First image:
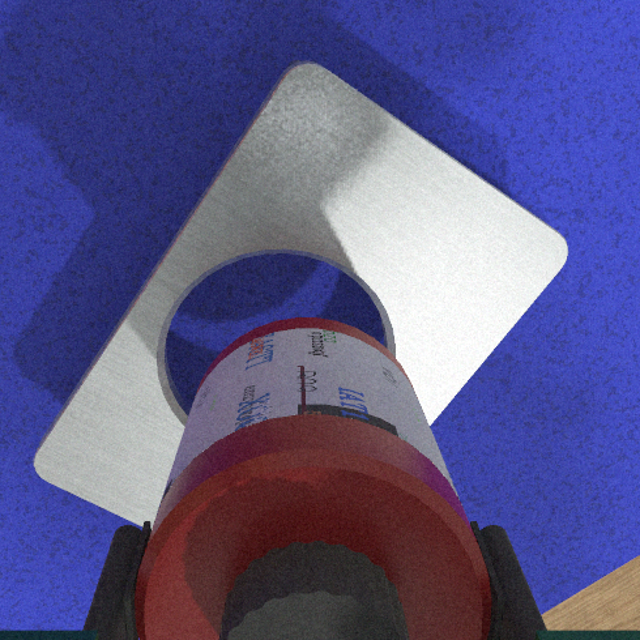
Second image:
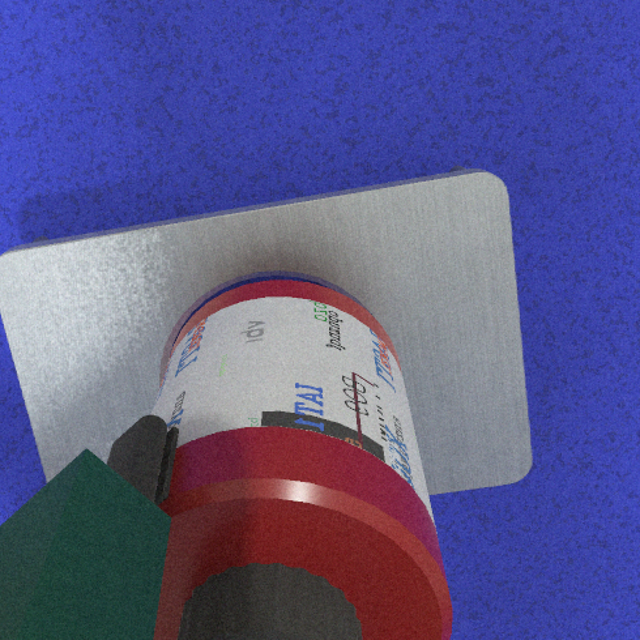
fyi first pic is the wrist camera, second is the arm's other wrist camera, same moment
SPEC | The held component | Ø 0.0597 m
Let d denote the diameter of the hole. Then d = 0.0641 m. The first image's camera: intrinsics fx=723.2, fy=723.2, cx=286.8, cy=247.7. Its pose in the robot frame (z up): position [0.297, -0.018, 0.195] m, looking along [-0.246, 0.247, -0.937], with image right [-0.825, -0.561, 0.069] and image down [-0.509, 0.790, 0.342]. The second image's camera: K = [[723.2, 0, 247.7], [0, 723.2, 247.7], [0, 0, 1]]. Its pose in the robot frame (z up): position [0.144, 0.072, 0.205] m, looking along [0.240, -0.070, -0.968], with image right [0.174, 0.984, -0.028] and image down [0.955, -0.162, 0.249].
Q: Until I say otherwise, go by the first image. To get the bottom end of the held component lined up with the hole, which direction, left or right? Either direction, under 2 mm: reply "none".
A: left
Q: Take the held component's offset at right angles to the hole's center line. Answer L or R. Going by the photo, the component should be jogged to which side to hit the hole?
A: L
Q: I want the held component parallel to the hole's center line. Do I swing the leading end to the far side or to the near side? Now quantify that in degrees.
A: 9 deg to the near side
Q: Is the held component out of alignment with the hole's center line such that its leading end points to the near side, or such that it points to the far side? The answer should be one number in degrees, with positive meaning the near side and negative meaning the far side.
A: -9
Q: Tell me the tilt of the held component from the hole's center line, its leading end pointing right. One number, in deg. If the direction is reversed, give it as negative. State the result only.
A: 3
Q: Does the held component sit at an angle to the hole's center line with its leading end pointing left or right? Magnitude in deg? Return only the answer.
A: 3 deg right
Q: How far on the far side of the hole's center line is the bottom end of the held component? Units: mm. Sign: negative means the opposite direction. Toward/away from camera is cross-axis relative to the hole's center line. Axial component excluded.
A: 8.7
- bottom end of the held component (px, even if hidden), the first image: (305, 423)
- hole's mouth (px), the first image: (277, 361)
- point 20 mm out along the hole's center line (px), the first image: (281, 399)
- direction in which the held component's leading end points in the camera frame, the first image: [0.01, -0.21, 0.98]
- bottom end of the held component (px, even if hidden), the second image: (283, 380)
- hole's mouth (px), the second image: (277, 384)
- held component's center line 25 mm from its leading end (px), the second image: (280, 442)
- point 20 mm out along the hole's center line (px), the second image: (278, 417)
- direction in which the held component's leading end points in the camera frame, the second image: [0.07, -0.39, 0.92]
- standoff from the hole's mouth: 19.3 mm
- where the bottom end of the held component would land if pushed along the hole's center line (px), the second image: (282, 351)
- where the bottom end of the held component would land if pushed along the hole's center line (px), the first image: (299, 385)
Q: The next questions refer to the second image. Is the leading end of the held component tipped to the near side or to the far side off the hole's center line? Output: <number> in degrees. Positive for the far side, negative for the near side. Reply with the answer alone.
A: -9
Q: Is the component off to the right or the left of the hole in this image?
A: The right
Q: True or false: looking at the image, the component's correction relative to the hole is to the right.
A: False
